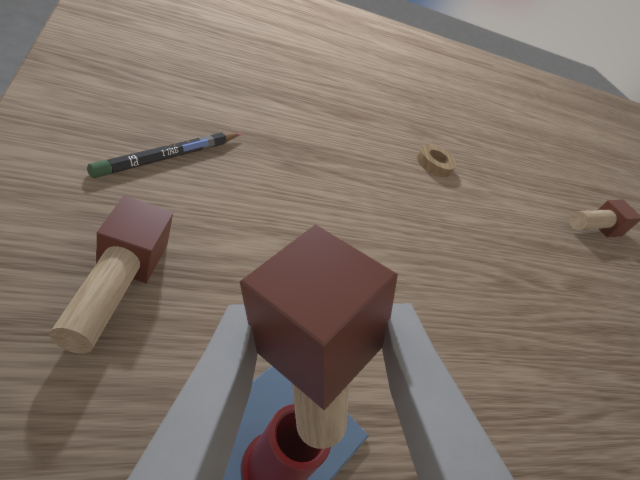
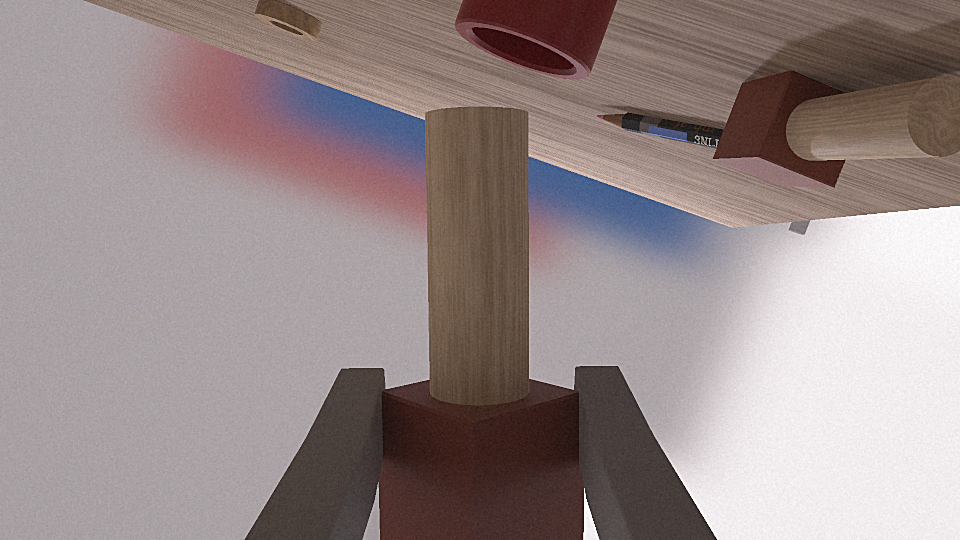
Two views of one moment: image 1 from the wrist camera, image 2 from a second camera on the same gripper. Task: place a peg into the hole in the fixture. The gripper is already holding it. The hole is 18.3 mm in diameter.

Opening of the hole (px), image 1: (300, 435)
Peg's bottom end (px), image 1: (321, 423)
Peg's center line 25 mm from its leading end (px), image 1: (320, 388)
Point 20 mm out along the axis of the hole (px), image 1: (319, 412)
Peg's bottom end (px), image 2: (476, 113)
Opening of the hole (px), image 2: (521, 52)
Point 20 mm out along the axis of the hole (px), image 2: (481, 165)
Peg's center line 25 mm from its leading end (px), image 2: (478, 260)
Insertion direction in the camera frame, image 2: [0.34, -0.94, -0.09]
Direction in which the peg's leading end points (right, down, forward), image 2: [-0.01, -1.00, -0.10]
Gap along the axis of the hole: 12 mm
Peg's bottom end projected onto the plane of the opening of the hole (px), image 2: (501, 45)
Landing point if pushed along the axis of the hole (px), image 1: (310, 436)

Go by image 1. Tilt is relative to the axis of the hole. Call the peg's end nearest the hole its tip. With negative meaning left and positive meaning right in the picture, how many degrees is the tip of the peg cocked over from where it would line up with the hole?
20°

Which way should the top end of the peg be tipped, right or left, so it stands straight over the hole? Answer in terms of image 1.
It should be tipped right.

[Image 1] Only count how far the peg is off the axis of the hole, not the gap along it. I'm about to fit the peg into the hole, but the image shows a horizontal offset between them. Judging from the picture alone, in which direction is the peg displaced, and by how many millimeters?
Right, 4 mm.

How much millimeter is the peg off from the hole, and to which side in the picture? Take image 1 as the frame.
4 mm to the right
